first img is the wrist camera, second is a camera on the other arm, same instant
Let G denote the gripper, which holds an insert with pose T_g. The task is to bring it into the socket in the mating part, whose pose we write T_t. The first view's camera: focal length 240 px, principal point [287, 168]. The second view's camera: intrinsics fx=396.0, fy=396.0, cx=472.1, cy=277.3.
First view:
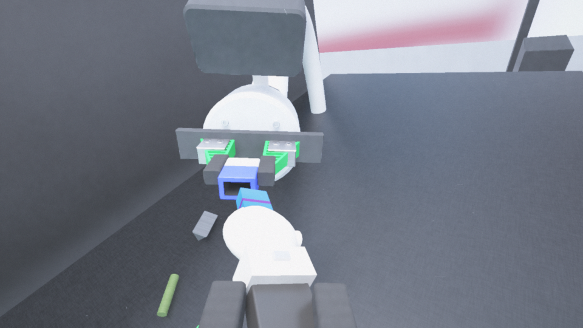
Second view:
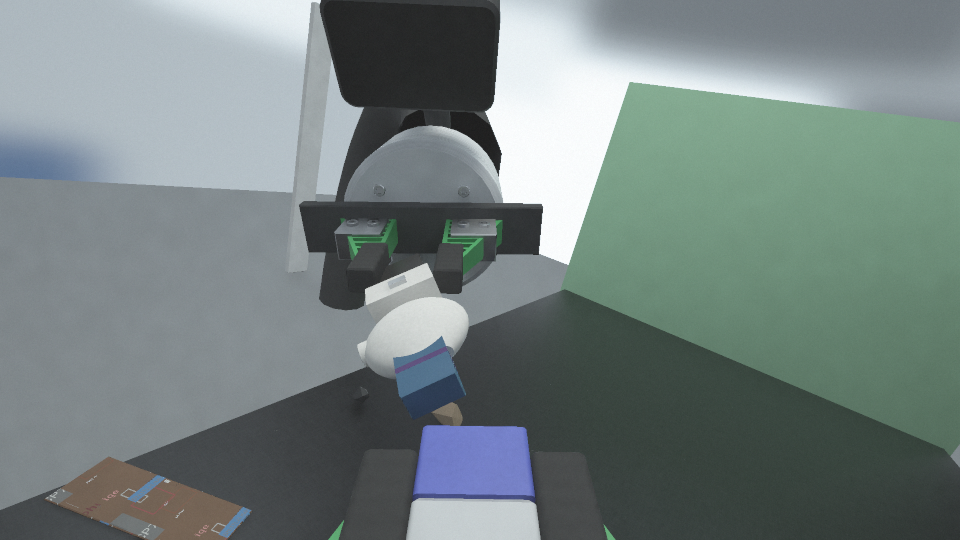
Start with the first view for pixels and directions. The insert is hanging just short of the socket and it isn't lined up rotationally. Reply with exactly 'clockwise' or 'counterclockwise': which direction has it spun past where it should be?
clockwise
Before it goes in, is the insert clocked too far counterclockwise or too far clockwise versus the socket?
clockwise
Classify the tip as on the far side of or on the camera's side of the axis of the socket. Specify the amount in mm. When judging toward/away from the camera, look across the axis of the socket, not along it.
Camera's side, 5.3 mm
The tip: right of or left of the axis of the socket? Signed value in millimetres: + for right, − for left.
7.1
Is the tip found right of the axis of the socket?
Yes
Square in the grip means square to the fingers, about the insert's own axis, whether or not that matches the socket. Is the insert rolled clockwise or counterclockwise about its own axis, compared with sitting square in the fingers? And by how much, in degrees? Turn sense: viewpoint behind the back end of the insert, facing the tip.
Clockwise, 19°
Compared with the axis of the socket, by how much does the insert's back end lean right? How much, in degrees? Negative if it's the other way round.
17
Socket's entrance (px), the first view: [237, 189]
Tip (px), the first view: [251, 195]
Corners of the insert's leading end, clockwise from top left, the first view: [240, 187], [265, 191], [261, 202], [236, 199]
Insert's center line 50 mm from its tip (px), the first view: [279, 300]
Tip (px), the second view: [434, 396]
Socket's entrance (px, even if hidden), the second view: [474, 449]
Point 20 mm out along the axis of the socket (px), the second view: [475, 375]
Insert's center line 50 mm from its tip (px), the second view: [405, 293]
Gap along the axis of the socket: 10.1 mm
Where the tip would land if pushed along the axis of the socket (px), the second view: [428, 437]
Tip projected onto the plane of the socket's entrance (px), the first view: [253, 184]
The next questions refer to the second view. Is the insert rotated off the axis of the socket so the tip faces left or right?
Right
